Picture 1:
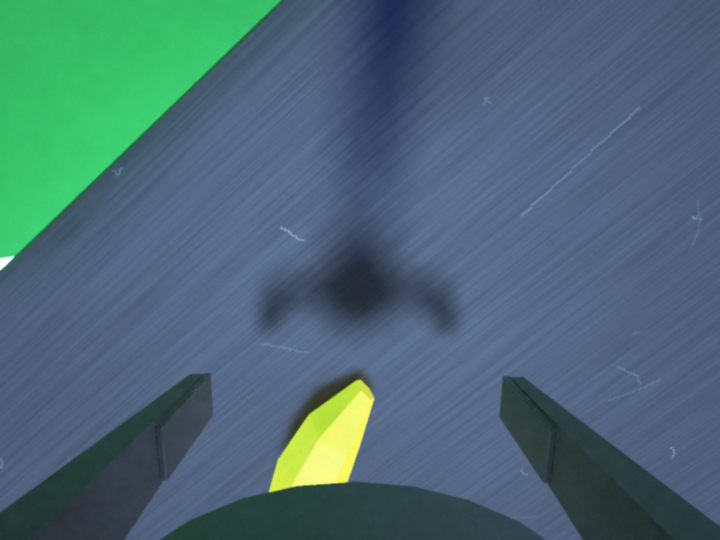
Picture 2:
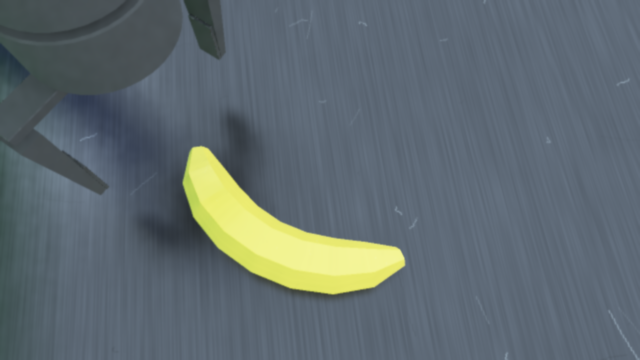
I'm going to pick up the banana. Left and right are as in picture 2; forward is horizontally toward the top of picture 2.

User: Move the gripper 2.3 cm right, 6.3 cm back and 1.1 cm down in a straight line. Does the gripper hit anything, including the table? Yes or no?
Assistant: No
